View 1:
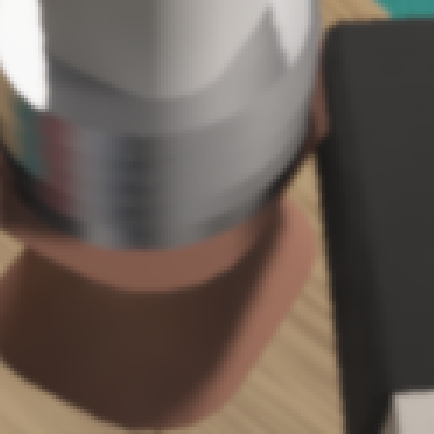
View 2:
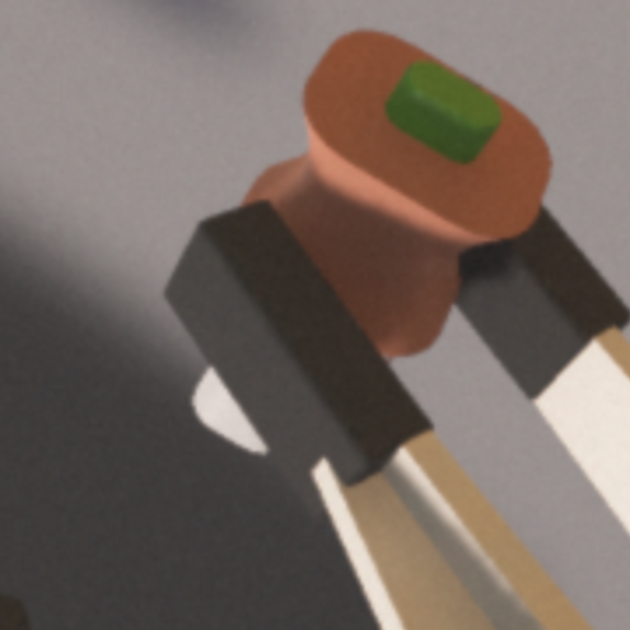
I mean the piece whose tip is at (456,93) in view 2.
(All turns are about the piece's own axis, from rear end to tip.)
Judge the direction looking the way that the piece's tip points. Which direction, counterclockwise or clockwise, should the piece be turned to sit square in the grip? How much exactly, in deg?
Counterclockwise, 31°
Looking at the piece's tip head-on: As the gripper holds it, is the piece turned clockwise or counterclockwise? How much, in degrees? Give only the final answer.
Counterclockwise, 31°
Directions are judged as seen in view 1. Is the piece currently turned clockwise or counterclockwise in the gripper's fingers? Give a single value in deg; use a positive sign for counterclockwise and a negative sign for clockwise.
-31
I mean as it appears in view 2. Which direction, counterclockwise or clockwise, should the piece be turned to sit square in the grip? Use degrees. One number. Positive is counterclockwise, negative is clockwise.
-31
